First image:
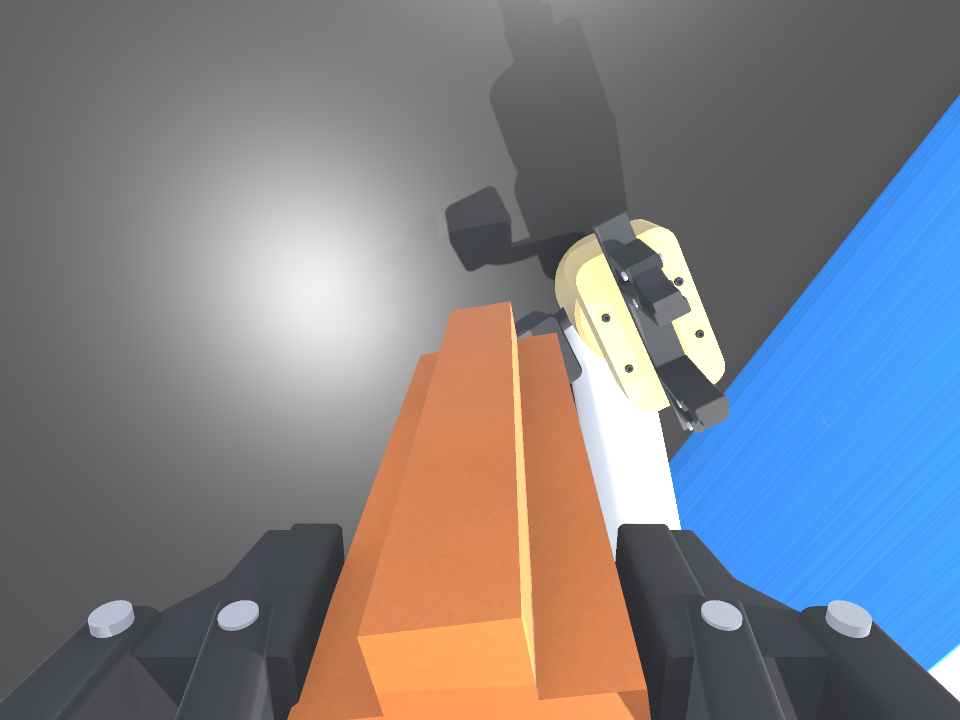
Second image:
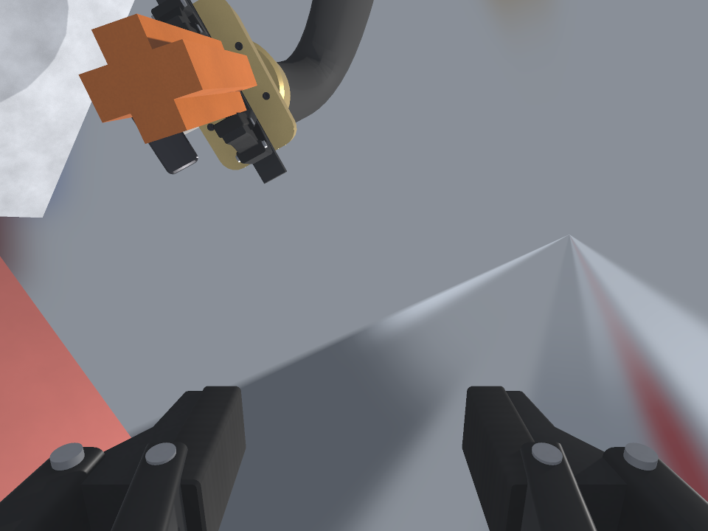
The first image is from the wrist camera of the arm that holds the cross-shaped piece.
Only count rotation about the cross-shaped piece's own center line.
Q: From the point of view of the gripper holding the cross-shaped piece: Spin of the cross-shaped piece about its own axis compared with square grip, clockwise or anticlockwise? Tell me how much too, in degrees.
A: Anticlockwise, 11 deg
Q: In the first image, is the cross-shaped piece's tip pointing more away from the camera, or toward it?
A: Away
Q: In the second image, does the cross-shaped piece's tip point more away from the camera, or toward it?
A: Toward
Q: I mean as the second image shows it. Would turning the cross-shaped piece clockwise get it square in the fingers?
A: No
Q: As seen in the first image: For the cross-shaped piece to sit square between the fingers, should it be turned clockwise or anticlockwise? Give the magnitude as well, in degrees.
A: Clockwise, 11 deg
